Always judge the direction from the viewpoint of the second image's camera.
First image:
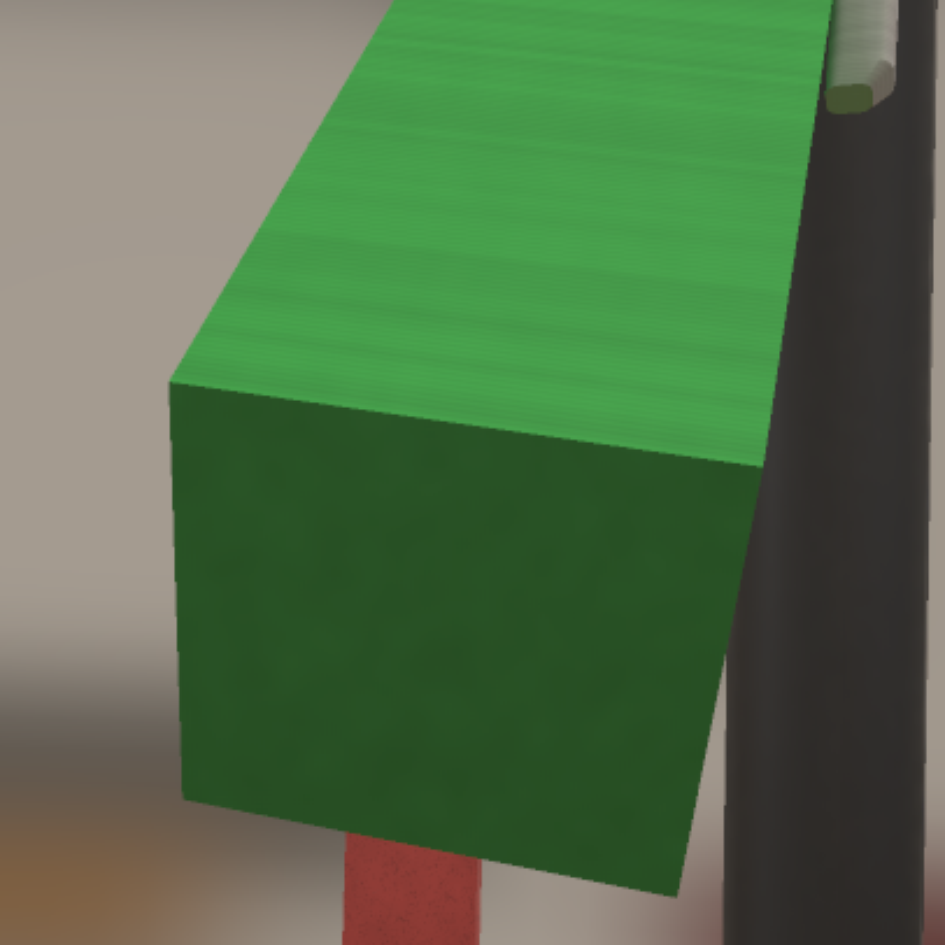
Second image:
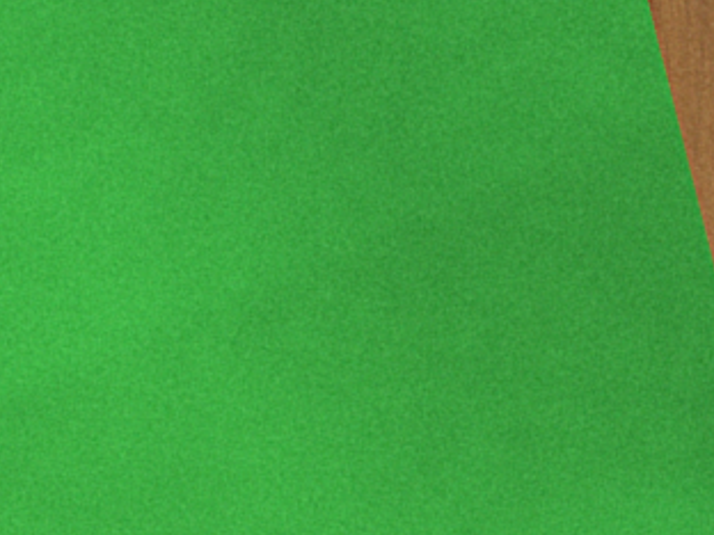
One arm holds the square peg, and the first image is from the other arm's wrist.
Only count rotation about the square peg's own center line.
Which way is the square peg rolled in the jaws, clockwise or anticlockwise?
anticlockwise

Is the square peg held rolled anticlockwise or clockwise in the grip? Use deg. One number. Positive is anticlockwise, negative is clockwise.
+12
